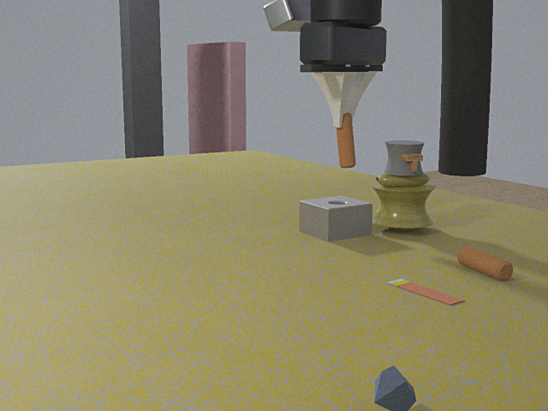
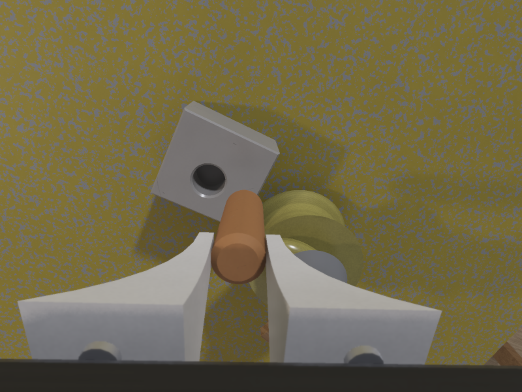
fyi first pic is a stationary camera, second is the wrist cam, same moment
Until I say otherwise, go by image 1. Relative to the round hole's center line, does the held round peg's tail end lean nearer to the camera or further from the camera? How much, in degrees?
further, 2 degrees
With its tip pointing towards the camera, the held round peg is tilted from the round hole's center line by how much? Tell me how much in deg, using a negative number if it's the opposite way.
2
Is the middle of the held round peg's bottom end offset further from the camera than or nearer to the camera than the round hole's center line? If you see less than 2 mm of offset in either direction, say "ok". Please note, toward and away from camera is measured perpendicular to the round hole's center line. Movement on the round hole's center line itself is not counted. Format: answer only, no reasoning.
further
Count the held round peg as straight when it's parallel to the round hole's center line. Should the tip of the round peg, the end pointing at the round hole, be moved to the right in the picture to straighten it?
No
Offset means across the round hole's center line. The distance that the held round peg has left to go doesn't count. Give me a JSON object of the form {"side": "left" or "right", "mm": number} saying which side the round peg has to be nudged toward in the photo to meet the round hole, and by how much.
{"side": "left", "mm": 8.3}
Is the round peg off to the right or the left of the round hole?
It's off to the right.
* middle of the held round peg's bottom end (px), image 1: [347, 167]
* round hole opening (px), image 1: [337, 202]
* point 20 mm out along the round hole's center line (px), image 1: [338, 180]
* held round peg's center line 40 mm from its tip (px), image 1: [343, 122]
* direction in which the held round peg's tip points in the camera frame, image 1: [0.11, 0.98, 0.15]
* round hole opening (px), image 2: [208, 181]
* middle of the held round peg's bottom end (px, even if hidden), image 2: [244, 206]
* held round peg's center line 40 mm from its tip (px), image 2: [239, 248]
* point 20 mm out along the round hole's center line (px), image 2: [203, 196]
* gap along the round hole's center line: 29.5 mm
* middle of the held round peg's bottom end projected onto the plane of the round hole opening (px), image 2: [244, 181]
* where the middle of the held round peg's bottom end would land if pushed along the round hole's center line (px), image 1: [347, 199]
